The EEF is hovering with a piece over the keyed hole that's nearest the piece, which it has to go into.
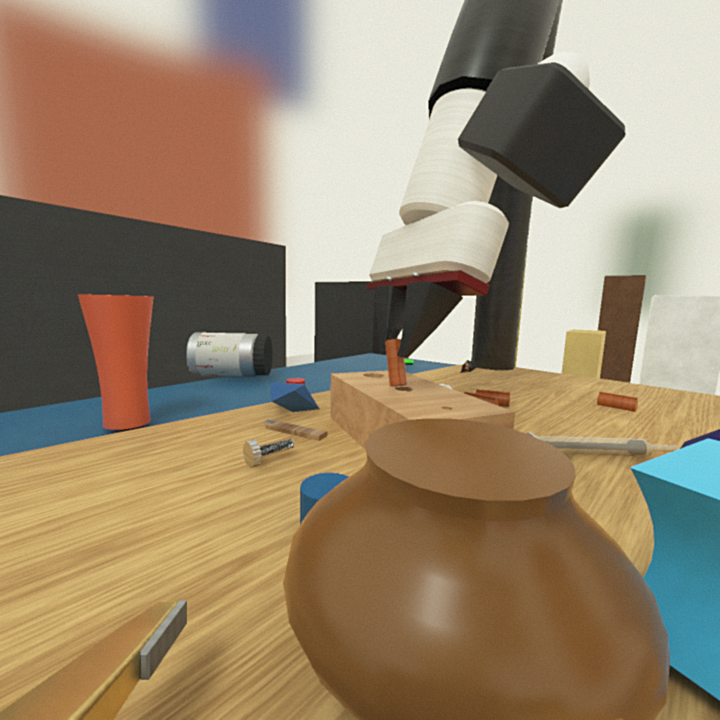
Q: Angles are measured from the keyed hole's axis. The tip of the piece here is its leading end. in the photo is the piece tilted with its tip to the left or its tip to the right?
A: right

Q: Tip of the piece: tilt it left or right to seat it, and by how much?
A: Left by 8°

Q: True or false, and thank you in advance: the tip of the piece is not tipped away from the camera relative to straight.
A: True

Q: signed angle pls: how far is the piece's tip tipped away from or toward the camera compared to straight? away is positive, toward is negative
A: -16°

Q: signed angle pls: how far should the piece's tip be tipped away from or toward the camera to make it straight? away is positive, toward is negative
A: +16°

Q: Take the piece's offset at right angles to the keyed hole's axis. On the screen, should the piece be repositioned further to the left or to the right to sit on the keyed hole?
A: It should be repositioned further to the right.

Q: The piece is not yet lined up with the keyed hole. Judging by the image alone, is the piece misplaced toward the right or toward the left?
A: Toward the left
